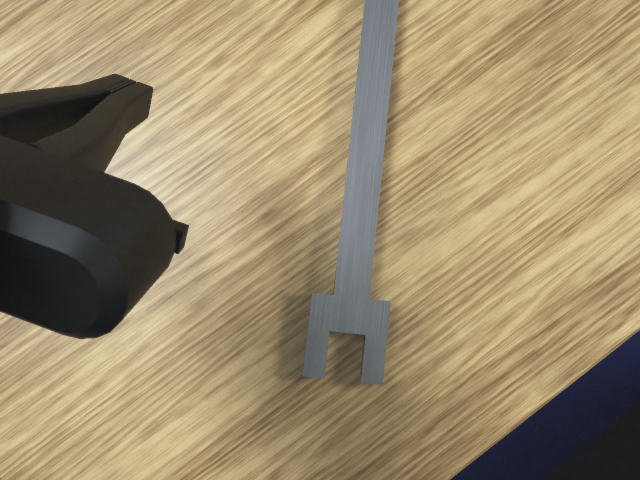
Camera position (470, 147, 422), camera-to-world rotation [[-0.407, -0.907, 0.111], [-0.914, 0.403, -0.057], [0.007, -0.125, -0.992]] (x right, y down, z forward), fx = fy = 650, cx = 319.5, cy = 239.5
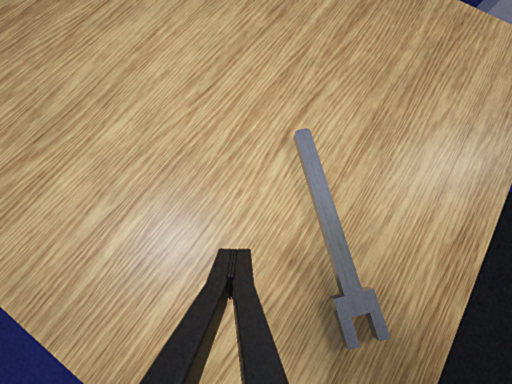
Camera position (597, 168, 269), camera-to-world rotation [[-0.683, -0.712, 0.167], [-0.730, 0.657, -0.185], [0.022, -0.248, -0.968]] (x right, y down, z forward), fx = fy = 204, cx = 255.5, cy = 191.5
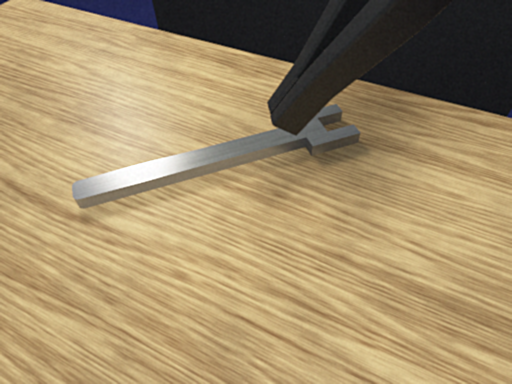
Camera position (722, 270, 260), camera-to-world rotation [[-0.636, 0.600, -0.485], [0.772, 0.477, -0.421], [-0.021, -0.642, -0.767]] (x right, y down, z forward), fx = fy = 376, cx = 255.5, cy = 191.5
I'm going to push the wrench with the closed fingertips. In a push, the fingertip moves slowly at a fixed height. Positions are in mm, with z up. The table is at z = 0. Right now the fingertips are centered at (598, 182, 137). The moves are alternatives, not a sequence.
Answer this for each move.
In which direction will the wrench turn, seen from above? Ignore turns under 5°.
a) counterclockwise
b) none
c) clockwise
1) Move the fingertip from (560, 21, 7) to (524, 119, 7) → b
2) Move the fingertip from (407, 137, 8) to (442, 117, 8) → b
